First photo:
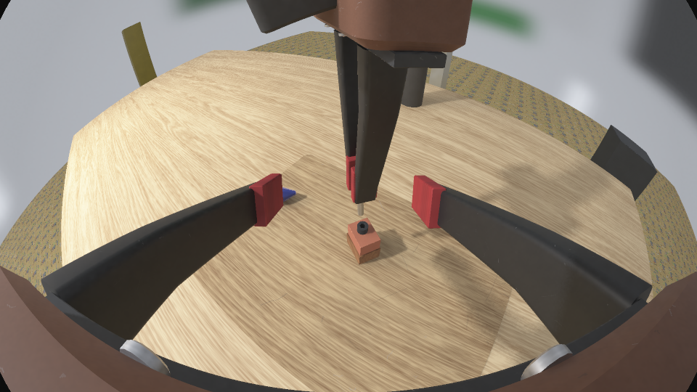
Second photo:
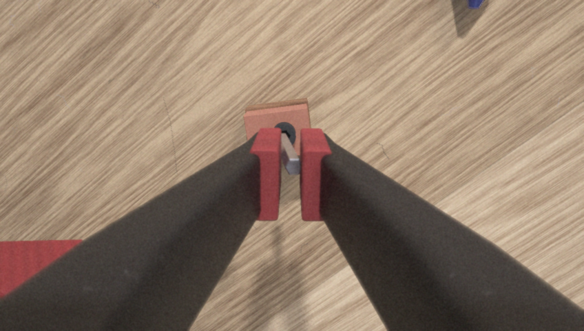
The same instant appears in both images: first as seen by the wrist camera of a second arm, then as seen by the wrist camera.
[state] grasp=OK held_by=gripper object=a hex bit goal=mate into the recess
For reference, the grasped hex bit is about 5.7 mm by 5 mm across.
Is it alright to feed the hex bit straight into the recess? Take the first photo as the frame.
No. Tilt the hex bit's rear end 3.3 deg to the right and 4.9 deg toward the viewer, pivoting on its tip. Roll it 8.0 deg anticlockwise, as seen from its rear end. Move the hex bit 2.6 mm to the right and 1.4 mm away from the viewer. Then slide it straight in.
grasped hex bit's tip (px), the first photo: [360, 214]
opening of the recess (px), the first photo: [362, 225]
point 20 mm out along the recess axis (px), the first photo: [363, 213]
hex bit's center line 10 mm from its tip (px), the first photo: [360, 206]
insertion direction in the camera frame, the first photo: [0.01, 0.66, 0.75]
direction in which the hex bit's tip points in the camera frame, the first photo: [0.06, 0.73, 0.68]
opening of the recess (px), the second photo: [283, 136]
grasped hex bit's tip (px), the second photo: [281, 139]
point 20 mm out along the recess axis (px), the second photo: [282, 145]
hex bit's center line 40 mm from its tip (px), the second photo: [291, 161]
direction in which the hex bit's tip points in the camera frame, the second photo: [-0.10, -0.24, 0.97]
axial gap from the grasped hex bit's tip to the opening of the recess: 20.7 mm
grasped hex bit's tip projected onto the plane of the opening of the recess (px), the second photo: [282, 130]
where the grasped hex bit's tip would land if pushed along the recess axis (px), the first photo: [360, 226]
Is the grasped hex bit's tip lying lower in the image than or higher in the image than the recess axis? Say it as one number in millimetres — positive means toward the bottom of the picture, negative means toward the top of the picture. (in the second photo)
-2.9
